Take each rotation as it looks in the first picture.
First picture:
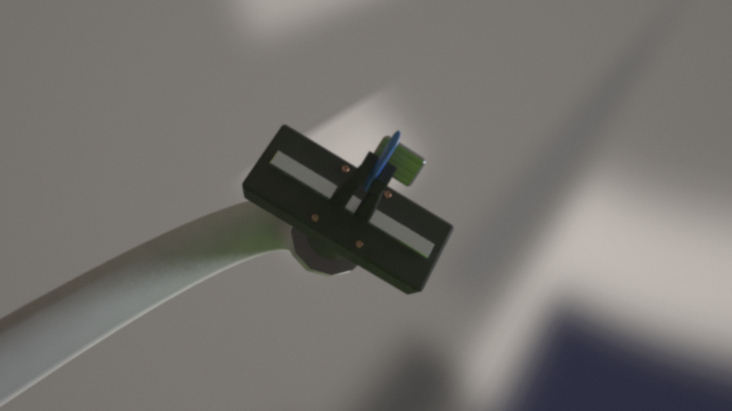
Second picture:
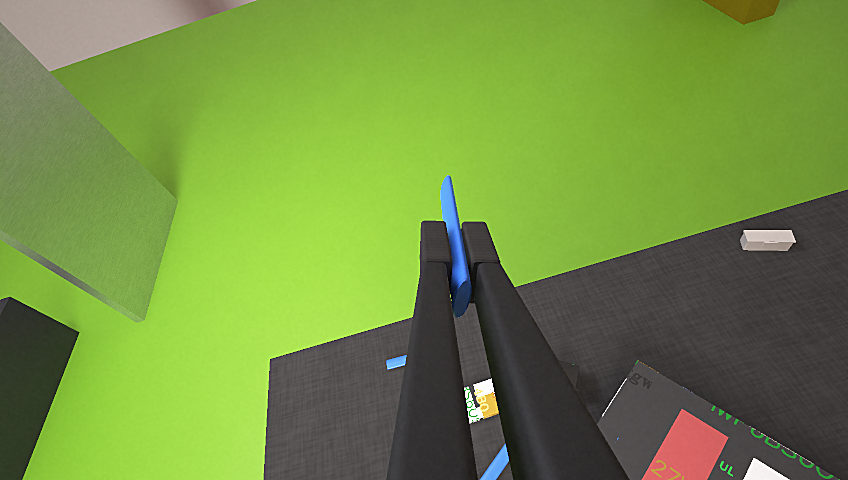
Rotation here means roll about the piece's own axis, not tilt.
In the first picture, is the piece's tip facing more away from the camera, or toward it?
toward
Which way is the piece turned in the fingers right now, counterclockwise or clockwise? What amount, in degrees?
counterclockwise, 5.7°
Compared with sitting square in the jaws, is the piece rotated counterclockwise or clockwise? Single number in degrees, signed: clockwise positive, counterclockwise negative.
-5.7
